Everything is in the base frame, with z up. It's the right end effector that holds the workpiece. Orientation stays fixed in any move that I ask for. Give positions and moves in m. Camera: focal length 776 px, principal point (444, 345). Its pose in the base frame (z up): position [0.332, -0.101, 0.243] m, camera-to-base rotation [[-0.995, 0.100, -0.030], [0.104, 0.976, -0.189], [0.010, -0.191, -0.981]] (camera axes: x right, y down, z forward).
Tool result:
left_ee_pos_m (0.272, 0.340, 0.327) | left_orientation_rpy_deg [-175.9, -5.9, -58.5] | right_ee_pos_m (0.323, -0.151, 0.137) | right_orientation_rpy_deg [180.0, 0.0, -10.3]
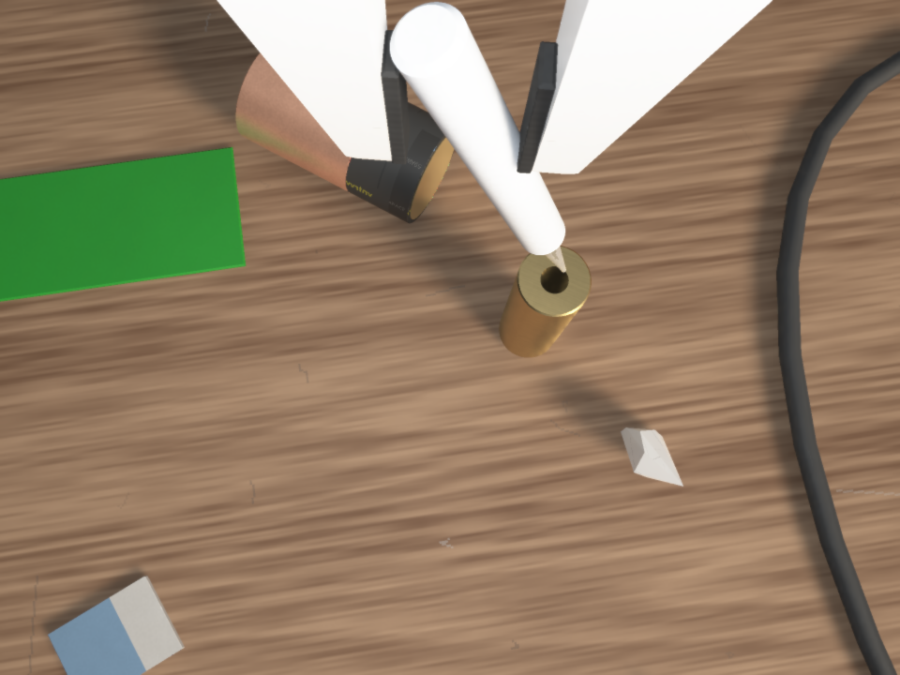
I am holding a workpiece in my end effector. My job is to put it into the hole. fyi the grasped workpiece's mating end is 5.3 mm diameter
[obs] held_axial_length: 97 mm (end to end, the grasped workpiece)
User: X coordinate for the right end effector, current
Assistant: 0.323 m

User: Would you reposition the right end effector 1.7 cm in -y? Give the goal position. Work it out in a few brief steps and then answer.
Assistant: Now at (0.323, -0.151, 0.137)
Move by (0.000, -0.017, 0.000)
x: 0.323 + 0.000 = 0.323
y: -0.151 - 0.017 = -0.168
z: 0.137 + 0.000 = 0.137
So: (0.323, -0.168, 0.137)

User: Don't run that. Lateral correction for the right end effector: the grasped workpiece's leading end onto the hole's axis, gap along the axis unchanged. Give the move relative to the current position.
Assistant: (0.000, -0.002, 0.000)
